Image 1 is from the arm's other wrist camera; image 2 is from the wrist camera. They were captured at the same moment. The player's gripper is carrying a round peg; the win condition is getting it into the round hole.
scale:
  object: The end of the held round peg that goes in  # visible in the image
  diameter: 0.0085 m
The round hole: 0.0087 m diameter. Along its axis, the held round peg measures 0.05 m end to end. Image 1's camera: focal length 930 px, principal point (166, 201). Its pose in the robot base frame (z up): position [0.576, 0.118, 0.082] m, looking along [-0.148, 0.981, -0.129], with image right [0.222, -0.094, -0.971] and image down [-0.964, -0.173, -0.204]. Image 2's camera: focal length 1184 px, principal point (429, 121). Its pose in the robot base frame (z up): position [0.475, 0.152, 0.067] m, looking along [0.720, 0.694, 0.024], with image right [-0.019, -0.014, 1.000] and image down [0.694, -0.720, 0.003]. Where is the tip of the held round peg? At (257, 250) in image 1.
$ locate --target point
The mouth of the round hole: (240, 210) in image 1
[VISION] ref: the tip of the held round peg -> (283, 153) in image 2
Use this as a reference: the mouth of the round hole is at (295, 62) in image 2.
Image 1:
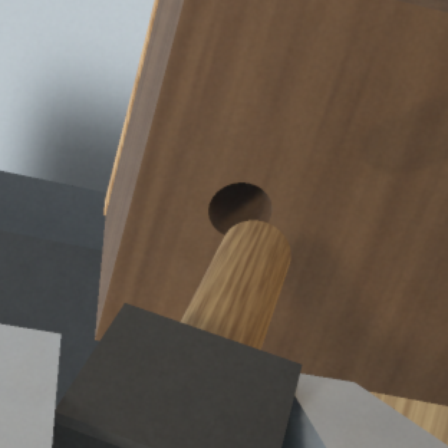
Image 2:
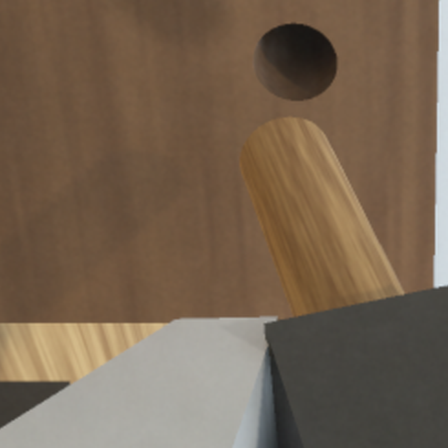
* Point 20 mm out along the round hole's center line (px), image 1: (254, 295)
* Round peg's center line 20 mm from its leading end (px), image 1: (222, 331)
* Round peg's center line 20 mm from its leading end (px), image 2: (336, 277)
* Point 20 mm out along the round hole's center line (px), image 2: (276, 154)
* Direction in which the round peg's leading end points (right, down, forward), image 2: [-0.31, -0.47, 0.83]
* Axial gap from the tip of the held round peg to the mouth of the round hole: 14.5 mm
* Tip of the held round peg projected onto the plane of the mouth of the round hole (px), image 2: (296, 87)
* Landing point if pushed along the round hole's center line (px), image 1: (246, 192)
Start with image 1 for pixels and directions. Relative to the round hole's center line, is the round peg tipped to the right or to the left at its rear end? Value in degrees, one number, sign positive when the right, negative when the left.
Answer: -14
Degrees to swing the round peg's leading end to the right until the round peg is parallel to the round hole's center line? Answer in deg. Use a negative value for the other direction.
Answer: -14
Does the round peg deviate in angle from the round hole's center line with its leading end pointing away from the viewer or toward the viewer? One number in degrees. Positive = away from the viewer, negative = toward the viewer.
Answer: 10
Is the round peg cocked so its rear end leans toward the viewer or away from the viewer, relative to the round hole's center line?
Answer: Toward
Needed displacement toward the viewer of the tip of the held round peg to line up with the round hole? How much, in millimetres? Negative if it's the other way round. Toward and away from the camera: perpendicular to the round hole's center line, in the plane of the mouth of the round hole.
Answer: -2.6
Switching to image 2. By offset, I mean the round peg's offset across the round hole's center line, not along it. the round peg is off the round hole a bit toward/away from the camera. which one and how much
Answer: away, 2.8 mm
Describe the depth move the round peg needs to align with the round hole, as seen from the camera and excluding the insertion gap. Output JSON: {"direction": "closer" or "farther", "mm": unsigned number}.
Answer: {"direction": "closer", "mm": 2.8}
